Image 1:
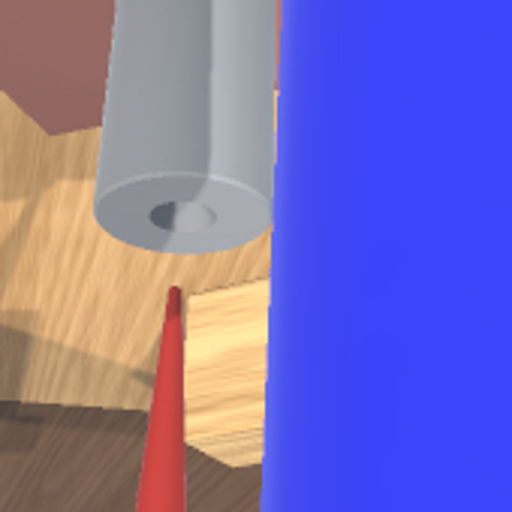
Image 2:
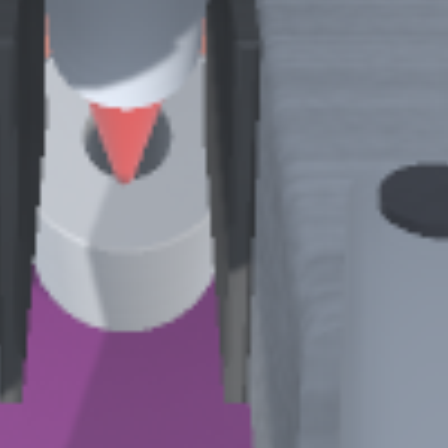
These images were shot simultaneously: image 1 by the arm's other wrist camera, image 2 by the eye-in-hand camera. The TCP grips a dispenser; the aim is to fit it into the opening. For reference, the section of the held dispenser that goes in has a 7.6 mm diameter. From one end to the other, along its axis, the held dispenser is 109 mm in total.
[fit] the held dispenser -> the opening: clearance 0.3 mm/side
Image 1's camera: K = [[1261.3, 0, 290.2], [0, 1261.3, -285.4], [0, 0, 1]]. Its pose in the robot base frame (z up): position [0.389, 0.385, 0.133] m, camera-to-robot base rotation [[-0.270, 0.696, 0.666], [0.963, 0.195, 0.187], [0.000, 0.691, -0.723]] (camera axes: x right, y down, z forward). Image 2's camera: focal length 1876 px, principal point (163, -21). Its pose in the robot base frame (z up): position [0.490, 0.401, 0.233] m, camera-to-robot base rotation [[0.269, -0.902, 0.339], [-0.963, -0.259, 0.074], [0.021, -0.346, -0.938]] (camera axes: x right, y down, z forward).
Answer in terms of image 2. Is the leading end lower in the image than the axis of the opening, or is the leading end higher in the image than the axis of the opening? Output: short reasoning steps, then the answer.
Leading end at (124, 176), opening at (127, 136)
Gap along the axis ≈ 11.1 mm
Pushed straight in, it lands at (124, 206)
Its miss has a component of 70.0 px down in the image
Scale that way ≈ 10.66 px/mm
Offset = 70.0 / 10.66 = 6.6 mm
=> Lower
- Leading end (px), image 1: (175, 289)
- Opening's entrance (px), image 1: (183, 217)
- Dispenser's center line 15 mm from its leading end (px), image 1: (165, 441)
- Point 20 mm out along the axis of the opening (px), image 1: (171, 398)
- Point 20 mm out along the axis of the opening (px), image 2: (128, 71)
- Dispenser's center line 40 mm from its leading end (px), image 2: (125, 24)
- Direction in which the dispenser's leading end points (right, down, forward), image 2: [-0.02, 0.35, 0.94]
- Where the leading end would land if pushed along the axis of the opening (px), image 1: (181, 191)
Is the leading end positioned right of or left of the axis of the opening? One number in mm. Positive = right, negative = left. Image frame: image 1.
-0.4
